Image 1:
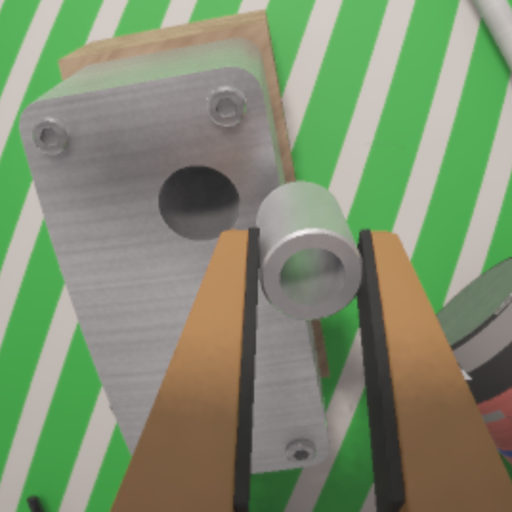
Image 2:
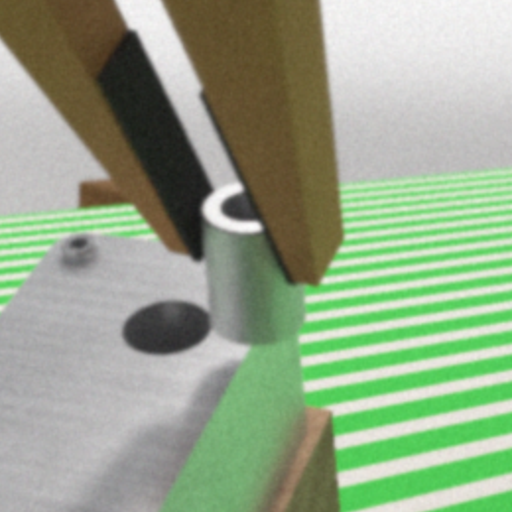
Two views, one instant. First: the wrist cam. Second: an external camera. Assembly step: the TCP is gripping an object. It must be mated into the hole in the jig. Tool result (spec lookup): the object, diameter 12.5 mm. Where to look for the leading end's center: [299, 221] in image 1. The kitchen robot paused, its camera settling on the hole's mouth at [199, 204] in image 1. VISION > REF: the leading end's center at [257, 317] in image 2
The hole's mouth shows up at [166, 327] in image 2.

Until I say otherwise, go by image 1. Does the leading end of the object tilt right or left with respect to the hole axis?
left
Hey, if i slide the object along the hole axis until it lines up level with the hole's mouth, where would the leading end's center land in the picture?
[297, 205]
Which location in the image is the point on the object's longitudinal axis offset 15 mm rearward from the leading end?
[310, 268]
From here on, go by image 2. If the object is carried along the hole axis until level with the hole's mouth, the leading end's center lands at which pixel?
[261, 354]
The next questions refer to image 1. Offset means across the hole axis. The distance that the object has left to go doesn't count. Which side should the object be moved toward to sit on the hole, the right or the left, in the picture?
left
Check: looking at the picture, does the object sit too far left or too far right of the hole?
Too far right
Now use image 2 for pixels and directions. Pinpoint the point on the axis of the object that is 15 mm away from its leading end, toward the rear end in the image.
[251, 221]
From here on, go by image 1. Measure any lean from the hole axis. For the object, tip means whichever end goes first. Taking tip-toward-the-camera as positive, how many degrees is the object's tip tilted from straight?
-2 degrees
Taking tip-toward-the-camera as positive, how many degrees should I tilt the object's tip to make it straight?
2 degrees
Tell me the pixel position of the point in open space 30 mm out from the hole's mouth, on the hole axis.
[174, 309]
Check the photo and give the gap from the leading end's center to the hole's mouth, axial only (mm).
6 mm
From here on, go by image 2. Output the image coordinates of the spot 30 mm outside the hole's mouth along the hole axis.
[137, 143]
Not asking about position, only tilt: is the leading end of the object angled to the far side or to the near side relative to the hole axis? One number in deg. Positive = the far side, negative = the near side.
-1
